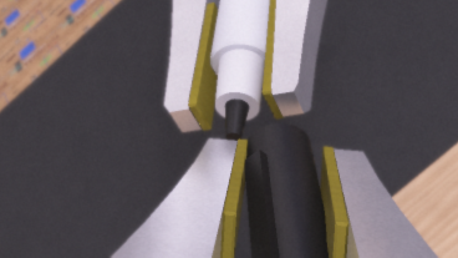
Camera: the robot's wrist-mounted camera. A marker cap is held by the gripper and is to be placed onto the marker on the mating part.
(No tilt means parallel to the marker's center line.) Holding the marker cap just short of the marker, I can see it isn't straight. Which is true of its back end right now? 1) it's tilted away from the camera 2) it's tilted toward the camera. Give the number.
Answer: 2

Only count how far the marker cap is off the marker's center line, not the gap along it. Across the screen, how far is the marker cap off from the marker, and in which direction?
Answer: 11 mm to the right

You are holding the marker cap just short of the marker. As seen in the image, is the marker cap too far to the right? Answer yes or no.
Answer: Yes

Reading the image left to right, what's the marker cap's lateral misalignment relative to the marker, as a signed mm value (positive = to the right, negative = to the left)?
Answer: +11 mm

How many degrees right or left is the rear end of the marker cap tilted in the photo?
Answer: 8.1° right.
